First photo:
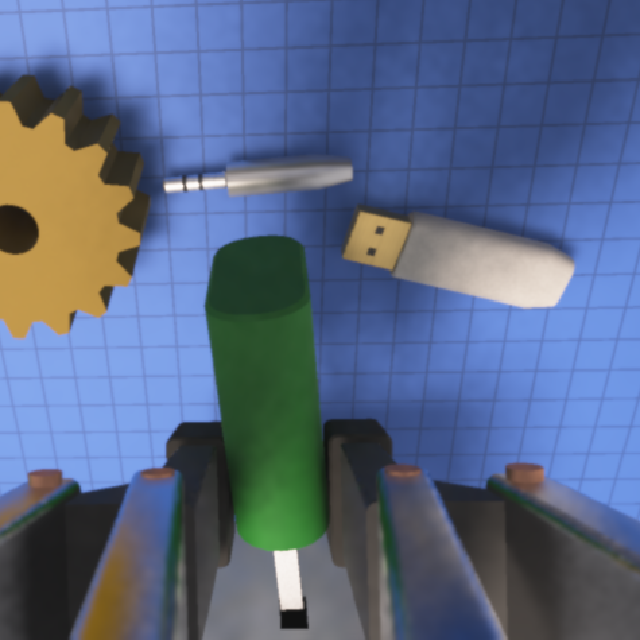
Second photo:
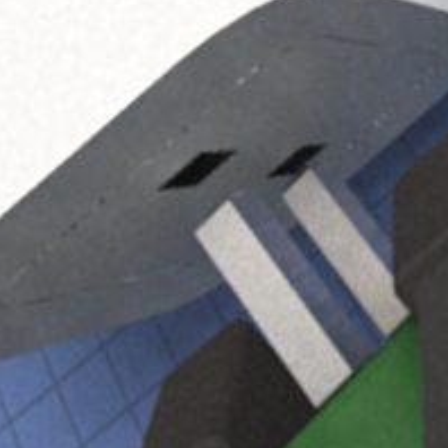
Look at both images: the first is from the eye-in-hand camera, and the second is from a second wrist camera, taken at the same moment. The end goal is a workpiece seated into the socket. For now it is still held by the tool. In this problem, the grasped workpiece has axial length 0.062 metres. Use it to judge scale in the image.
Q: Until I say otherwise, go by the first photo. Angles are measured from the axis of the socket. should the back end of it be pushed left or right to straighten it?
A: right
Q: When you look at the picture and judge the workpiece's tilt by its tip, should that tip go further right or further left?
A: The tip should go further left.
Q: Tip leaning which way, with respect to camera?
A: Toward the camera.
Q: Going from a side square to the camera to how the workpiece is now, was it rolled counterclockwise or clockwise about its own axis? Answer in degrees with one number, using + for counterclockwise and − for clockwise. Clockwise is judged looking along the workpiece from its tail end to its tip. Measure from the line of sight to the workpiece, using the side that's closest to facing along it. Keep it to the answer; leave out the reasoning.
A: -3
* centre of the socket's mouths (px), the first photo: (290, 567)
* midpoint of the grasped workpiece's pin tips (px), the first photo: (290, 558)
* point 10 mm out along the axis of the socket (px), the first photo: (289, 532)
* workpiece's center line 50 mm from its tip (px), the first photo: (264, 335)
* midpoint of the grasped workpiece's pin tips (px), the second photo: (265, 188)
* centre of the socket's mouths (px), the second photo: (252, 164)
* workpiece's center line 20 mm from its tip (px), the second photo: (400, 370)
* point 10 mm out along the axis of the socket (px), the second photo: (306, 257)
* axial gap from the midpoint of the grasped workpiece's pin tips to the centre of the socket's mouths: 3 mm
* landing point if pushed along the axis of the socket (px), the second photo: (252, 164)
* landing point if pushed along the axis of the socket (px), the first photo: (290, 567)
